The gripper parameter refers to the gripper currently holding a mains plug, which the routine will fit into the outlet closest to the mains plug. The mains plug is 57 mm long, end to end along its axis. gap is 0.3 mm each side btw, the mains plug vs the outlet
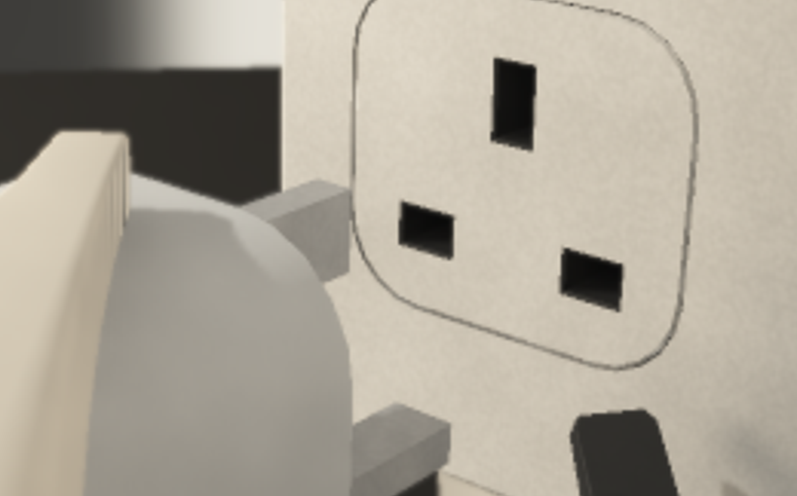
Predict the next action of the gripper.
Move the mains plug 0.50 cm toward the top of the picture and 0.14 cm to the far side. Then guide it straight in.
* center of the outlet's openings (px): (510, 171)
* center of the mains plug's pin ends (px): (335, 300)
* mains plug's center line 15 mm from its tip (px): (221, 351)
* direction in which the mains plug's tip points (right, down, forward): [0.66, -0.29, 0.69]
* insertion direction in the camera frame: [0.66, -0.29, 0.69]
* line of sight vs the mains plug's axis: 45°
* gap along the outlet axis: 3.35 cm
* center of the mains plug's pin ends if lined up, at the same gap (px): (304, 255)
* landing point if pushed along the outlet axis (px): (537, 210)
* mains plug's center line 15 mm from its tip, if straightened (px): (221, 351)
